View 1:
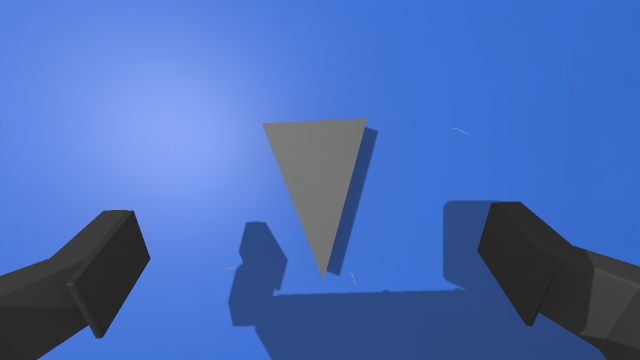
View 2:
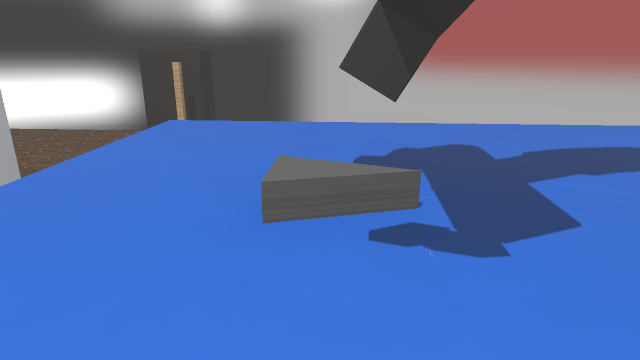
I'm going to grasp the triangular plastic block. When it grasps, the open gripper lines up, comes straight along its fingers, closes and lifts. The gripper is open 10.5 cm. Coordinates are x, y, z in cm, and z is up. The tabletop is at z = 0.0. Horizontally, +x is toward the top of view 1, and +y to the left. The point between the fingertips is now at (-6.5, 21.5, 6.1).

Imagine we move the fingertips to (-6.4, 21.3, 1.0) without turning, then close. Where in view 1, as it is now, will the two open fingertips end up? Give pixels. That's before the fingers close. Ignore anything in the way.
(205, 215) and (430, 210)

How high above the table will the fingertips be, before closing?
1.0 cm

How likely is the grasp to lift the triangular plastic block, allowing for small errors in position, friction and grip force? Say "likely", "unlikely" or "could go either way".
likely

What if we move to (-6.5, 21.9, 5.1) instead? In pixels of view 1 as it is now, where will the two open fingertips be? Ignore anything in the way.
(147, 230) and (455, 223)

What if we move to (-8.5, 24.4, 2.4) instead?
(120, 268) and (370, 262)
